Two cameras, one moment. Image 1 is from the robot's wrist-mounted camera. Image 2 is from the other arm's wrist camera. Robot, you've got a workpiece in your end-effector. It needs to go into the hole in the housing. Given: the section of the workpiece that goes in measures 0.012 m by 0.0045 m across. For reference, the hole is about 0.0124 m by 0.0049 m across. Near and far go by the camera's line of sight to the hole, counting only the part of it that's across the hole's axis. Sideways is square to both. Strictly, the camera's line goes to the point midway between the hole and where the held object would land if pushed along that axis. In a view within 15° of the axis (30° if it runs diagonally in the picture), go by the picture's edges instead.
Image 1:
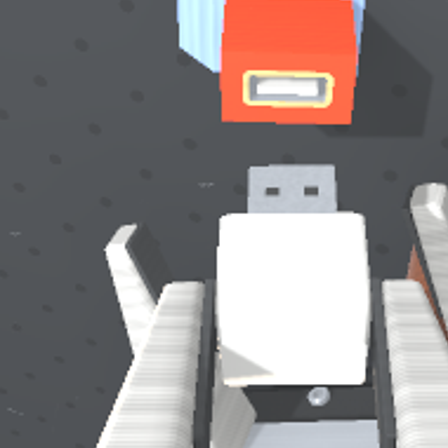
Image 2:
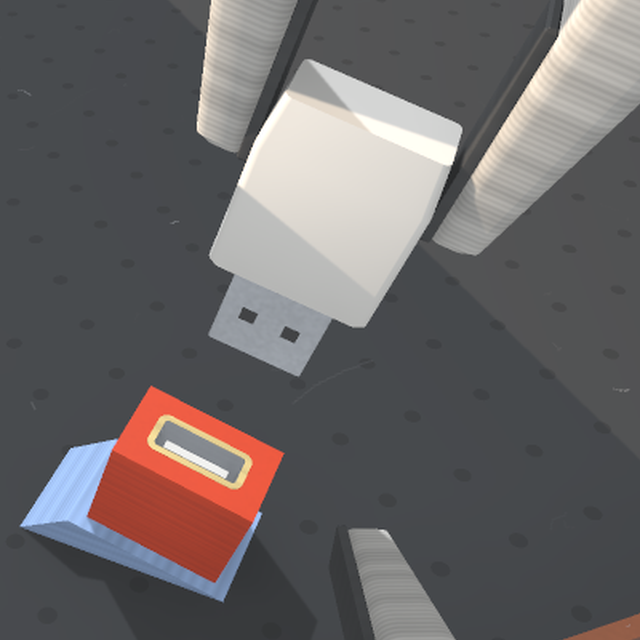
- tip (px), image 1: [292, 176]
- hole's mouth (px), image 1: [287, 89]
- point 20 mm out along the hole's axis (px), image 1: [287, 170]
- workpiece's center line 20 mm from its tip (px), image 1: [292, 279]
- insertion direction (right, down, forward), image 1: [0.00, -0.68, 0.74]
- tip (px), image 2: [257, 345]
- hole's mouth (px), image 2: [200, 451]
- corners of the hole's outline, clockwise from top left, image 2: [166, 419], [246, 460], [234, 484], [153, 443]
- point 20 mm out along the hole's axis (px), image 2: [247, 356]
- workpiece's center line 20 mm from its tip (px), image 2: [321, 219]
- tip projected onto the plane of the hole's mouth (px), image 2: [204, 450]
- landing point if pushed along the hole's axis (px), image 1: [291, 86]
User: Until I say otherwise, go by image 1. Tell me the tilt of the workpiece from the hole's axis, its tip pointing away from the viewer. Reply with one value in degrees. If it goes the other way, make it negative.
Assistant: 0
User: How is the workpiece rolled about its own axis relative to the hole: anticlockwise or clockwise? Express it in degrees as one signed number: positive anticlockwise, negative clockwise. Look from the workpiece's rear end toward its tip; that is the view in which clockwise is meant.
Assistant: 3
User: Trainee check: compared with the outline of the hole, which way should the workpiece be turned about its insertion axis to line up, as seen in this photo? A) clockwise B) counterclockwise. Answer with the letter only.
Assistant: A
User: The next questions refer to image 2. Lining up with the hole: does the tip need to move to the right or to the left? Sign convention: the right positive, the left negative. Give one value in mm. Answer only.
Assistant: -0.6
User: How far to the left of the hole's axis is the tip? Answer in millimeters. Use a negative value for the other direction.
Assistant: -0.6
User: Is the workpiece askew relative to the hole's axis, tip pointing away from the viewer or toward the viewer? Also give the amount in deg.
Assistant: 0°
